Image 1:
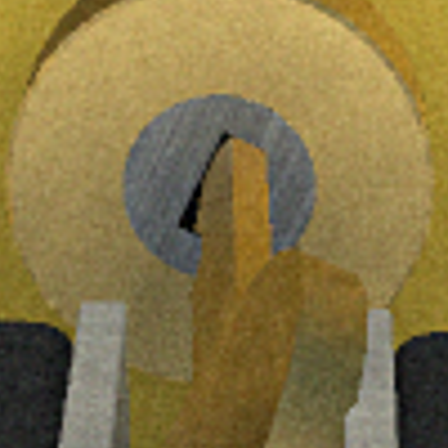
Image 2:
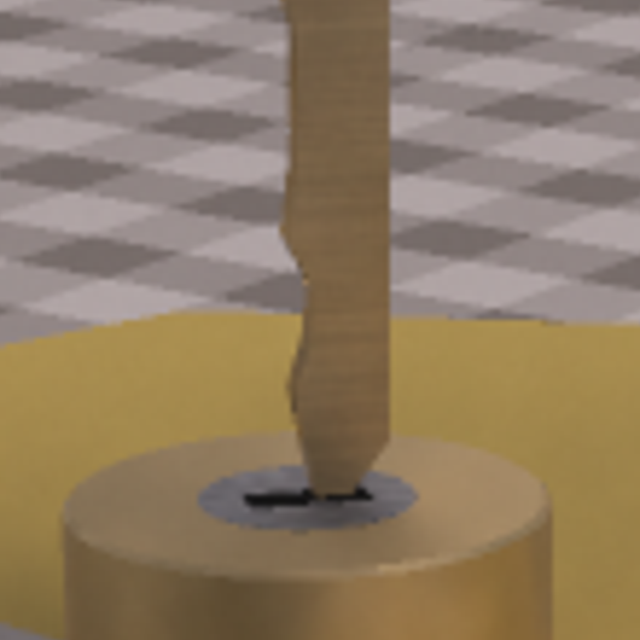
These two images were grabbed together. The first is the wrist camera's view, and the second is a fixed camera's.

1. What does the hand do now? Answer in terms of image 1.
Move the grasped part 1.3 mm farther from the camera. Then slide it straight in.
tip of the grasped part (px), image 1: (226, 171)
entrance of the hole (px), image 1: (219, 187)
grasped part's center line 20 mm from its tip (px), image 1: (227, 300)
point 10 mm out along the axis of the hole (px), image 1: (213, 245)
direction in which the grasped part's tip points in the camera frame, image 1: [-0.03, -0.19, 0.98]
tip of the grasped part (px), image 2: (329, 488)
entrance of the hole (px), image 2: (307, 498)
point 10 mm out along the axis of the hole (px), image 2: (305, 328)
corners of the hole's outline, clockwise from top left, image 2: (240, 495), (362, 485), (374, 500), (251, 510)
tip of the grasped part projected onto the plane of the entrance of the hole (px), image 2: (329, 495)
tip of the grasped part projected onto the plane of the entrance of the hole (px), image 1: (227, 169)
